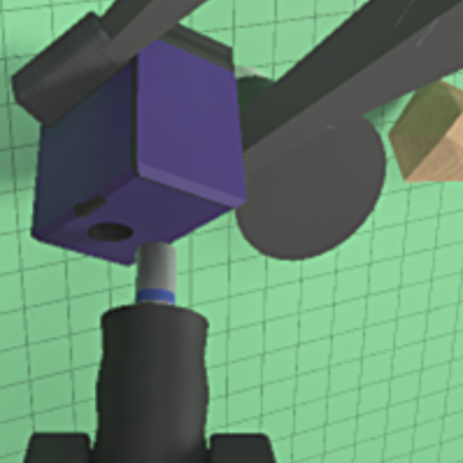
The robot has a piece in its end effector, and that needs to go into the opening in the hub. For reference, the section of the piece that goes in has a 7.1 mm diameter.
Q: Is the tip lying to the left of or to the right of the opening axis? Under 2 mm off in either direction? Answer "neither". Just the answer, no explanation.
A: Right
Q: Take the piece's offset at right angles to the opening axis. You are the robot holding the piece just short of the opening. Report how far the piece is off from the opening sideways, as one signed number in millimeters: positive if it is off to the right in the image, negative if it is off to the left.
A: +8.4 mm
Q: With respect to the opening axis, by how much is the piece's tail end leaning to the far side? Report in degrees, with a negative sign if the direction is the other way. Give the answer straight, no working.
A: 0
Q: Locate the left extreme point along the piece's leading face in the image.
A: (136, 248)
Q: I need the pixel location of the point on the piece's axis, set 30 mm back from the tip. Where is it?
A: (150, 435)
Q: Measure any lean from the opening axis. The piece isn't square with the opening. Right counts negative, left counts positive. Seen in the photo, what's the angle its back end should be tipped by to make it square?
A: -2°
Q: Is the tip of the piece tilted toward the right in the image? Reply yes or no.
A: yes
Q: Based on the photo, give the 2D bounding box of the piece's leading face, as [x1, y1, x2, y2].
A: [136, 241, 176, 257]
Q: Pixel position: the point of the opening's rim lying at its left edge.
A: (89, 232)
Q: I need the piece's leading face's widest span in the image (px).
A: 40 px
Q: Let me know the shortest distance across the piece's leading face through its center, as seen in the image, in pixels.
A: 16 px
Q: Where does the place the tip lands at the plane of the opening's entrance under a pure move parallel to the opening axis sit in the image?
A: (156, 233)
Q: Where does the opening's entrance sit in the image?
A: (110, 232)
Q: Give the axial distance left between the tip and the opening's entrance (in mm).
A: 3.0 mm
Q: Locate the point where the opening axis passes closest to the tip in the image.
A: (109, 248)
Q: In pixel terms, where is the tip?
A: (156, 249)
